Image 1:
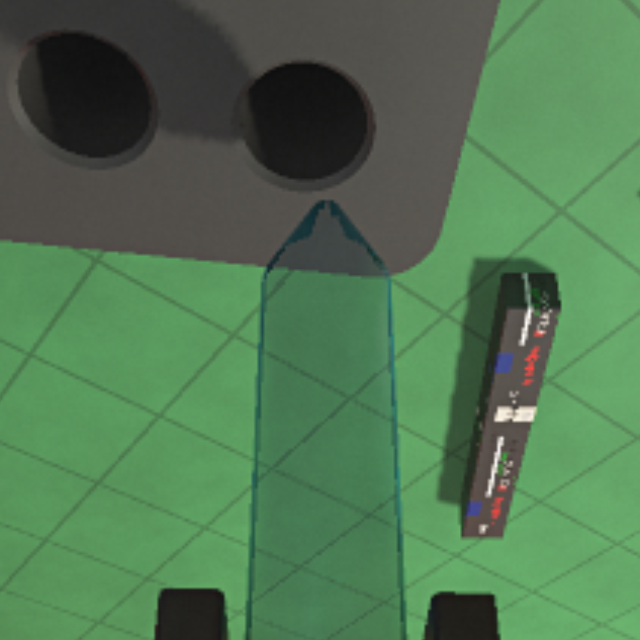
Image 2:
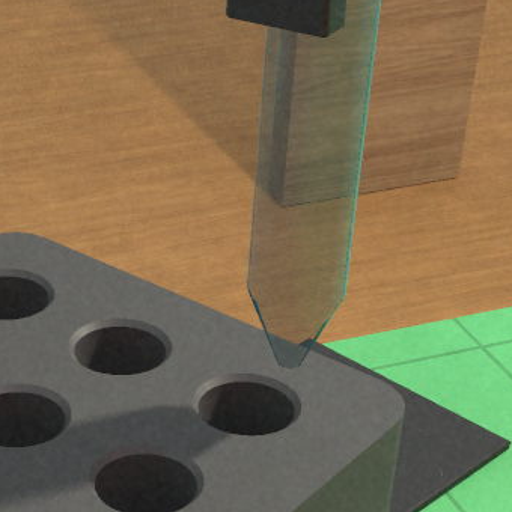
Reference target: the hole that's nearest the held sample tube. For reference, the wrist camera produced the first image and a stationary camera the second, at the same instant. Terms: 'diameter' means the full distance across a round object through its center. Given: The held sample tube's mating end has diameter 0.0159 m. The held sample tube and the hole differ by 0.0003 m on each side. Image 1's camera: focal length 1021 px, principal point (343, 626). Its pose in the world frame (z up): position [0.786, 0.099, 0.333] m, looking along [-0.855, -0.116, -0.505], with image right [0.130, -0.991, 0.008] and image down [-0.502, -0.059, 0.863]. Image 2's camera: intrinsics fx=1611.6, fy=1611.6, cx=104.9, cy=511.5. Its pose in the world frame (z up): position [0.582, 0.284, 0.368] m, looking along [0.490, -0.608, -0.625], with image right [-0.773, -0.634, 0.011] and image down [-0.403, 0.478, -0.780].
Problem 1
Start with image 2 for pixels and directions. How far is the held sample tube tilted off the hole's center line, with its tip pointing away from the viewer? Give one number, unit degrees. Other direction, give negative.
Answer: 0.0
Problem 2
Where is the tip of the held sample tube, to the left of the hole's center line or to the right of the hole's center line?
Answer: Right
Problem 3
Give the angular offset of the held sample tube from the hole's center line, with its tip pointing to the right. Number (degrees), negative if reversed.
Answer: 0.0
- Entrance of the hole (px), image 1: (303, 129)
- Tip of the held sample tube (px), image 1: (326, 212)
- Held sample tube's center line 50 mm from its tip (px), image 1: (326, 528)
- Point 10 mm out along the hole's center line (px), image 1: (302, 179)
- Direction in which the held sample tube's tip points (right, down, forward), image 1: [-0.01, -0.86, 0.50]
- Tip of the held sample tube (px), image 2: (288, 362)
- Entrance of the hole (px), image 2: (246, 403)
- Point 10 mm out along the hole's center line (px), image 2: (250, 354)
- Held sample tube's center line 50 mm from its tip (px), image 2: (317, 76)
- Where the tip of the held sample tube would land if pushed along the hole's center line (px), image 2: (284, 406)
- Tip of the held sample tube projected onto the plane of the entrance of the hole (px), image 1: (326, 169)
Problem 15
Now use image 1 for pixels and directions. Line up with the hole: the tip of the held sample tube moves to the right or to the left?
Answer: Left
